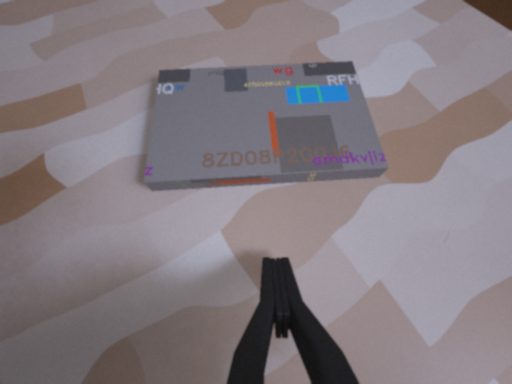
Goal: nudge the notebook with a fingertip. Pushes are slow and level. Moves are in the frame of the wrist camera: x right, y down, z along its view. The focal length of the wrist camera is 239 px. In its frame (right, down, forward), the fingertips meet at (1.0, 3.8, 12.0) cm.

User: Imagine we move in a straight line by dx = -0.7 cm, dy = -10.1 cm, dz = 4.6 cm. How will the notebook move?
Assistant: It slides along with almost no turn.
